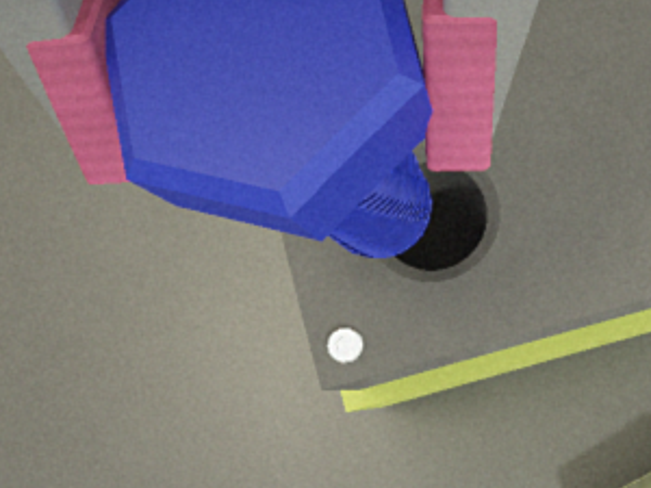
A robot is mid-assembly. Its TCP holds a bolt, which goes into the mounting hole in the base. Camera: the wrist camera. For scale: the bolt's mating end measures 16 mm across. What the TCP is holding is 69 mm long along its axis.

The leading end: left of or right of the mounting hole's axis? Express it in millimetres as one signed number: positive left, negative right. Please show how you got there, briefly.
Leading end at (379, 207), mounting hole at (431, 213)
Gap along the axis ≈ 7.0 mm
Pushed straight in, it lands at (384, 215)
Its miss has a component of 46.7 px left
Scale that way ≈ 6.47 px/mm
Offset = 46.7 / 6.47 = 7.2 mm
Answer: +7.2
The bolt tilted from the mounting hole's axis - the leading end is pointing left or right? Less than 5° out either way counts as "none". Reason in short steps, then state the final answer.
Leading end at (379, 207)
50 mm back along its center line: (300, 109)
If it were straight, that would be at (322, 108)
The difference has a component of 22.3 px left
At about 10.15 px/mm, that's 22.3 / 10.15 = 2.2 mm
Its top leans asin(2.2 / 50) = 3° that way, so its leading end points right
Answer: none
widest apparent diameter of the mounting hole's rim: 112 px
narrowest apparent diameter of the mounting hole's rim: 109 px
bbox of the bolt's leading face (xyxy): [331, 159, 427, 255]
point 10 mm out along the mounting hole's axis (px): (427, 200)
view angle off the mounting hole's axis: 11°
